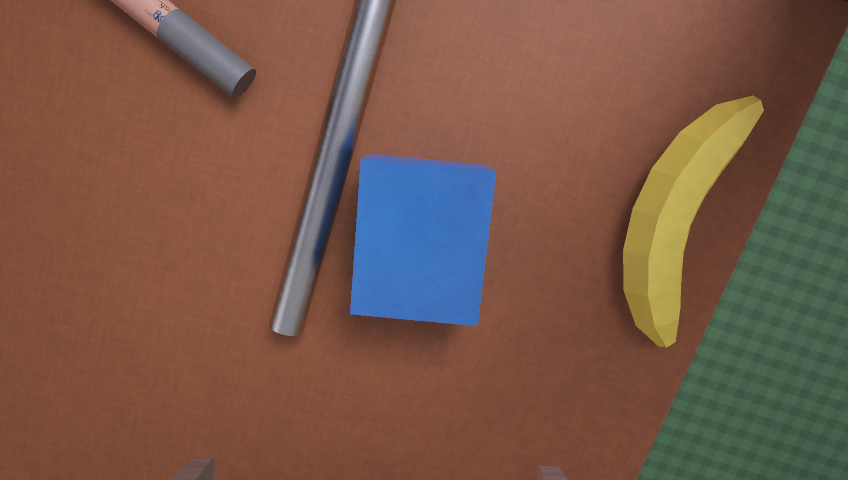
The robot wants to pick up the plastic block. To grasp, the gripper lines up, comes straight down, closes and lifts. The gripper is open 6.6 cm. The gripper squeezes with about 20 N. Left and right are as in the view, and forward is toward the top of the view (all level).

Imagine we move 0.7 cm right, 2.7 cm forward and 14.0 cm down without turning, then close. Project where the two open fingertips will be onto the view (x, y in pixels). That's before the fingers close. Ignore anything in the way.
[350, 220] and [495, 223]

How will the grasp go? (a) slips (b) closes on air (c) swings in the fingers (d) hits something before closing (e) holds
e
